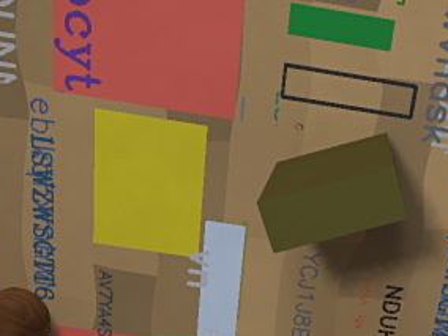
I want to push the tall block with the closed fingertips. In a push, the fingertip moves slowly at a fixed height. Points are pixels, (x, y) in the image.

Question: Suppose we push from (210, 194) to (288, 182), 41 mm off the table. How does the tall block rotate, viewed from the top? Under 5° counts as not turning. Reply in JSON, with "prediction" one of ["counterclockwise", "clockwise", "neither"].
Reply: {"prediction": "clockwise"}
